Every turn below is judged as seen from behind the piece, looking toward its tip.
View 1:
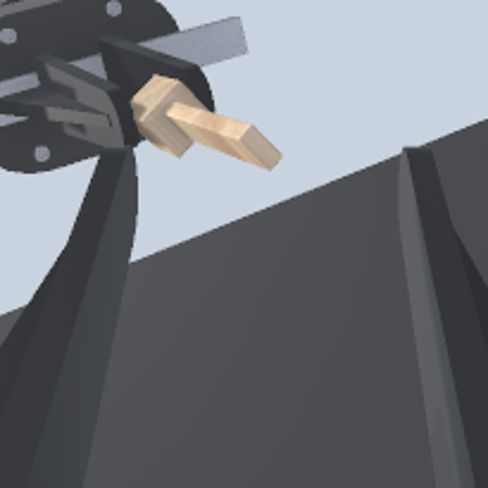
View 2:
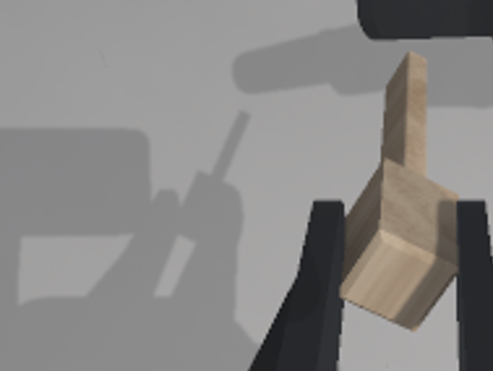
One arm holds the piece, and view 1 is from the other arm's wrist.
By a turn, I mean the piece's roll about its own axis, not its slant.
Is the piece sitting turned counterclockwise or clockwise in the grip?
Clockwise

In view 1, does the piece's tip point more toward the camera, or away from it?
Toward

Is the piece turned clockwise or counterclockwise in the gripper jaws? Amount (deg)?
Clockwise, 30 deg
